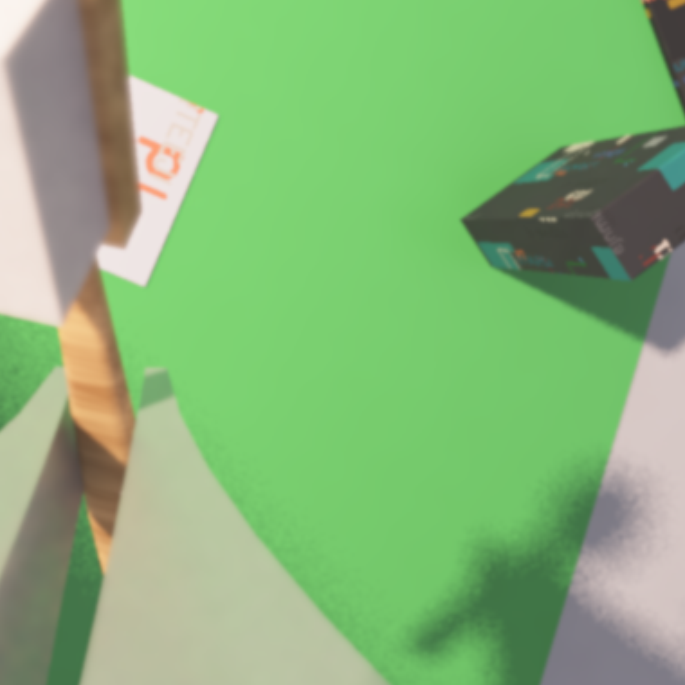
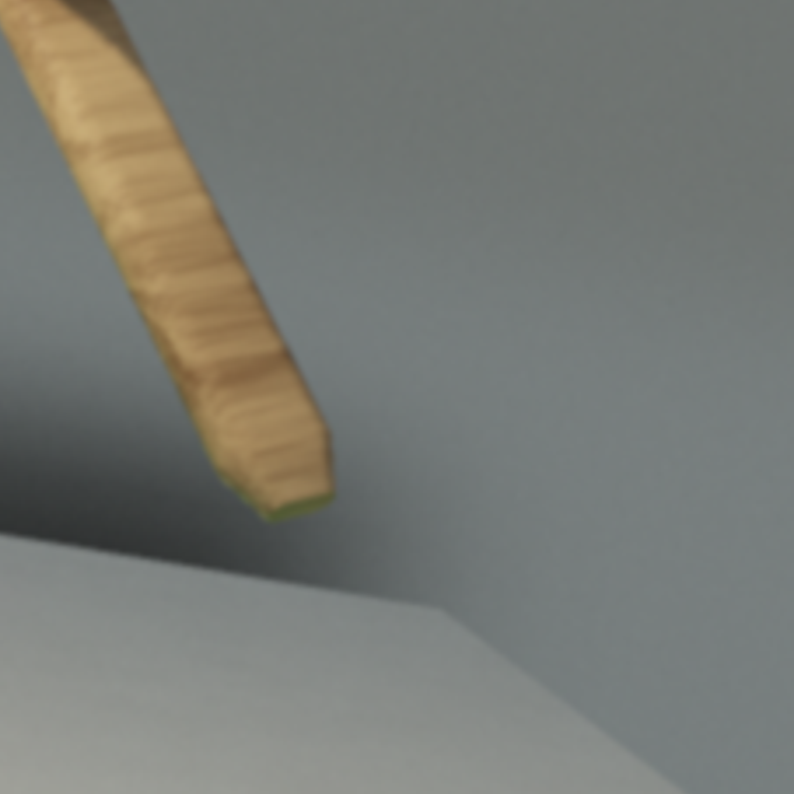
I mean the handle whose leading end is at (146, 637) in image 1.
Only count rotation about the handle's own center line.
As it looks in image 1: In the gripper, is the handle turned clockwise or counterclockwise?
Clockwise
